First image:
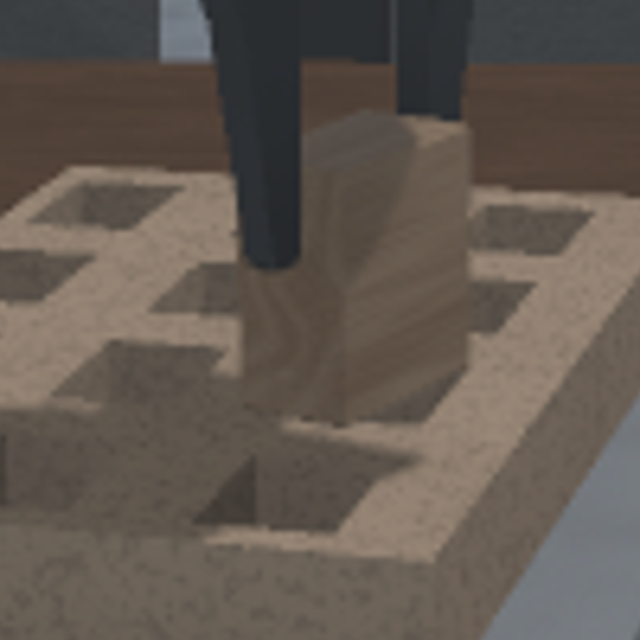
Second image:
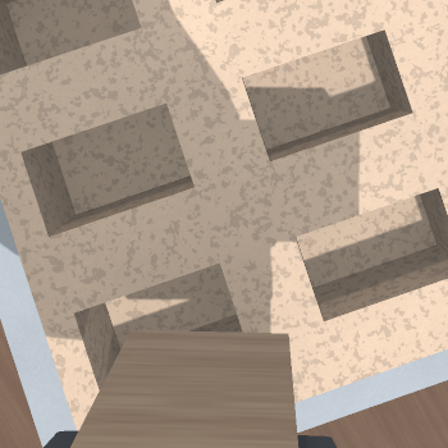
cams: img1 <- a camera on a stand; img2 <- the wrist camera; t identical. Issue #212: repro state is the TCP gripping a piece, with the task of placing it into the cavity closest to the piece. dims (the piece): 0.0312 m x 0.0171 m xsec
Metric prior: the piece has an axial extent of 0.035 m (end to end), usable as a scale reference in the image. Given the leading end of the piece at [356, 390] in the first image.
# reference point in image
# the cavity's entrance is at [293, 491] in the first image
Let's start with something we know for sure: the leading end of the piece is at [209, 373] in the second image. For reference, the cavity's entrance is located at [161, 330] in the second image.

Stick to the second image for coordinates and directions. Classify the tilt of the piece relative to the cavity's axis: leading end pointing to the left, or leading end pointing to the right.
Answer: right
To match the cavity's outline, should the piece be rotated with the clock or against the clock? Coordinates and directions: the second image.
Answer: against
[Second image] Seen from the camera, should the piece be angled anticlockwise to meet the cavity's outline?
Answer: Yes
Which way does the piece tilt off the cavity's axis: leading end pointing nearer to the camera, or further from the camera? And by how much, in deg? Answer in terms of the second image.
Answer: nearer, 1°
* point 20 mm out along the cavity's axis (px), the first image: [293, 350]
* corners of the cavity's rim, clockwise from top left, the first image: [256, 451], [393, 461], [333, 535], [189, 522]
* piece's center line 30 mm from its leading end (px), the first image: [354, 178]
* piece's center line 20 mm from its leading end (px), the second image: [196, 441]
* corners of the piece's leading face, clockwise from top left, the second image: [134, 331], [285, 334], [284, 415], [133, 411]
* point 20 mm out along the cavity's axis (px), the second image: [144, 381]
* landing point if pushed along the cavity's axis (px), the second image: [212, 343]
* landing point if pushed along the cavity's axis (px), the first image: [356, 474]
